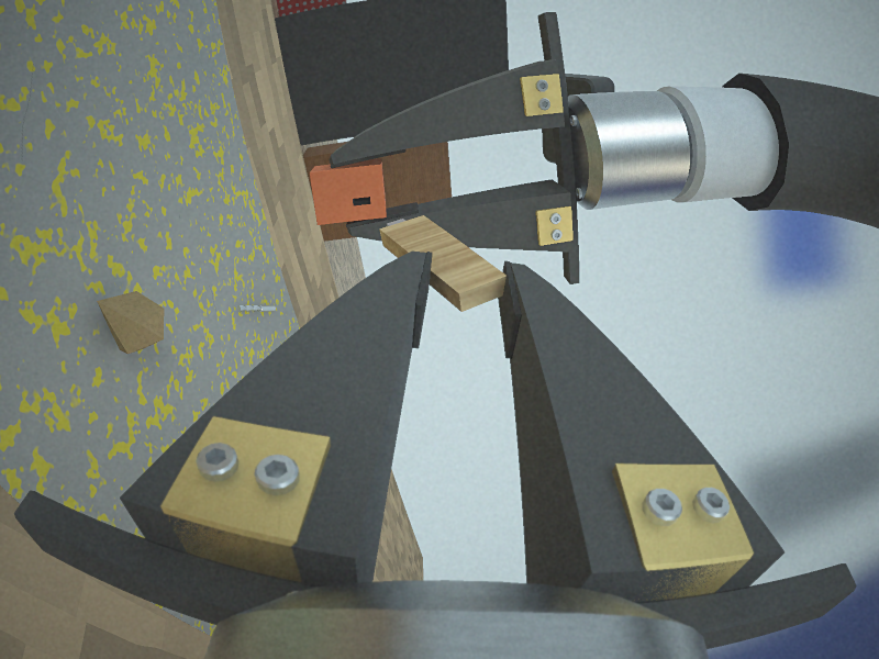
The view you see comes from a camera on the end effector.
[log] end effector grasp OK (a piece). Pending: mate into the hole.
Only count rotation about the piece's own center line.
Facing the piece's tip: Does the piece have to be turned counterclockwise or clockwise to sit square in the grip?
counterclockwise

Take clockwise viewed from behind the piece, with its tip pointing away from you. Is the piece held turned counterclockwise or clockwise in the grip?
counterclockwise

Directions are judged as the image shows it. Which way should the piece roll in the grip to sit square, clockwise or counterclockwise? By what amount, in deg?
clockwise, 15 degrees
